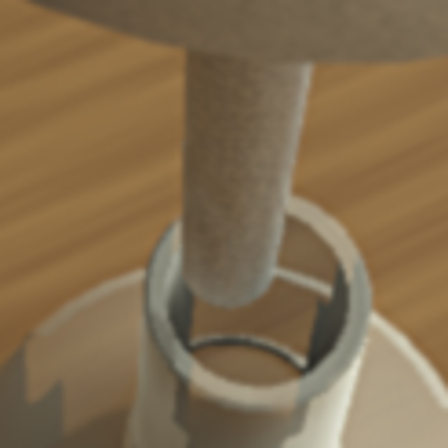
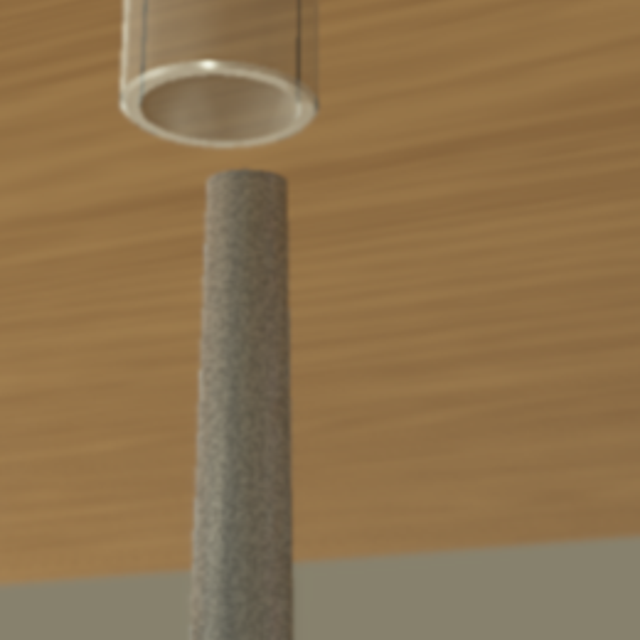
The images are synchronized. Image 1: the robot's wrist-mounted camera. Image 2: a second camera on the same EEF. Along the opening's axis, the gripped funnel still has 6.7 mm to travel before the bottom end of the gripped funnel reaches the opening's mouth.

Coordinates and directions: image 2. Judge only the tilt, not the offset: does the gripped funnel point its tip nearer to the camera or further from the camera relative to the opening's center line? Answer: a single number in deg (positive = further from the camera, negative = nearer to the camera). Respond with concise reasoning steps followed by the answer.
If it were straight, the gripped funnel would be seen about 68° from end-on
It's seen about 71° from end-on
Its back end leans 71 - 68 = 3° further from the camera, so its tip points nearer to the camera
Final answer: -3
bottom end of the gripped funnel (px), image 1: [227, 261]
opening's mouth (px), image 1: [257, 295]
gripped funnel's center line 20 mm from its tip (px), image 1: [241, 129]
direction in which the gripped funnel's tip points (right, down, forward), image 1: [-0.01, 0.64, 0.77]
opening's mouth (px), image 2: [219, 109]
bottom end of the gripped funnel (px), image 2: [247, 182]
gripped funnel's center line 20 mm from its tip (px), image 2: [244, 418]
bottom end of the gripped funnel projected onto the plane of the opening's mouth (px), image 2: [249, 109]
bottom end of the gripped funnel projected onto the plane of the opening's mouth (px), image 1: [223, 295]
